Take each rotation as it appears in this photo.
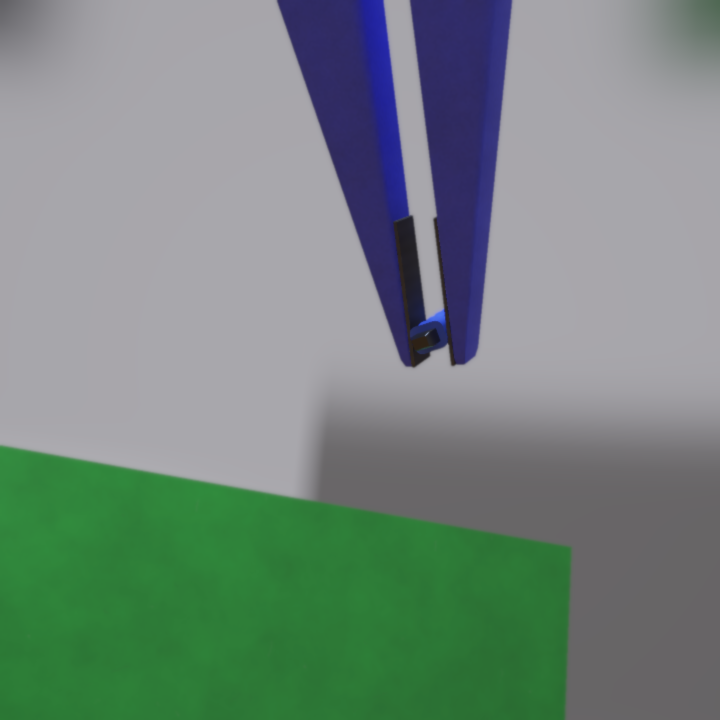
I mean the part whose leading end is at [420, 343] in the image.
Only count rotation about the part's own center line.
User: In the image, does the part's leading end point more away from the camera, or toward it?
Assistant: Toward
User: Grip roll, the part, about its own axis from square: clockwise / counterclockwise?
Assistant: Counterclockwise
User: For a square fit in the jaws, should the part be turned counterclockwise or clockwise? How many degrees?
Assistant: Clockwise, 14 degrees
